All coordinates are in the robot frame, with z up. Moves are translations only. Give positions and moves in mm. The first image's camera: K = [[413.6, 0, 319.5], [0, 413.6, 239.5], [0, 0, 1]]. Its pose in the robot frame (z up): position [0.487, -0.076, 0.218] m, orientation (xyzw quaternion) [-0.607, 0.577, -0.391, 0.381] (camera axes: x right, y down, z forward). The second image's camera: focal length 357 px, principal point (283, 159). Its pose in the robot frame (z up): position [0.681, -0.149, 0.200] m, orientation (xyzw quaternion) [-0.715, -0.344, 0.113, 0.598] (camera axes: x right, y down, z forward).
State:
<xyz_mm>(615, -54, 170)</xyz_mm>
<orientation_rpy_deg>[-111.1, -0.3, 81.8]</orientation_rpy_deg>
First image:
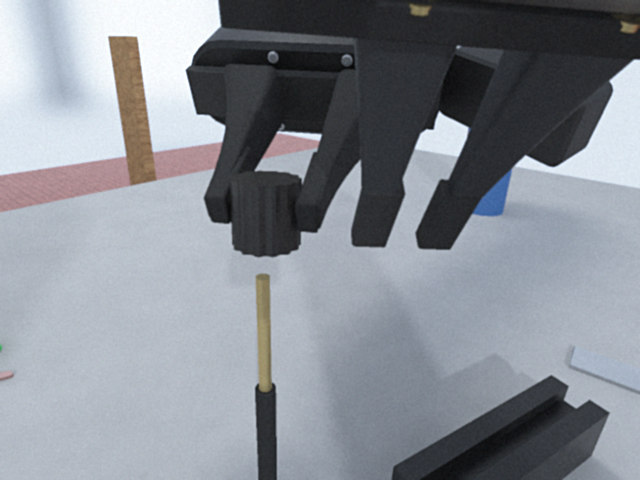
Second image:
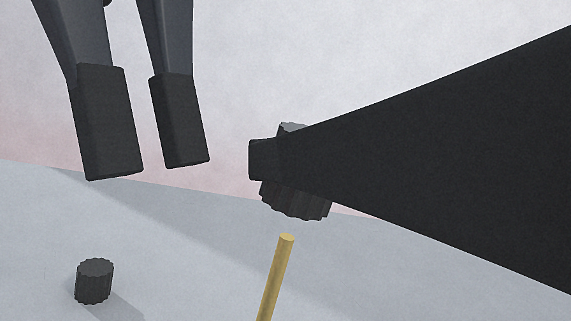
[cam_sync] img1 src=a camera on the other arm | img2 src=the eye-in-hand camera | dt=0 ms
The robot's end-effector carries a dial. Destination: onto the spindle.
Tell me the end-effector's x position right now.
615

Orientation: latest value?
[-111.1, -0.3, 81.8]

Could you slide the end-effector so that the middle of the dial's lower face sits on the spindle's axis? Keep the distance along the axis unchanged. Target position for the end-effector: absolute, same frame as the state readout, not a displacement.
(615, -52, 170)
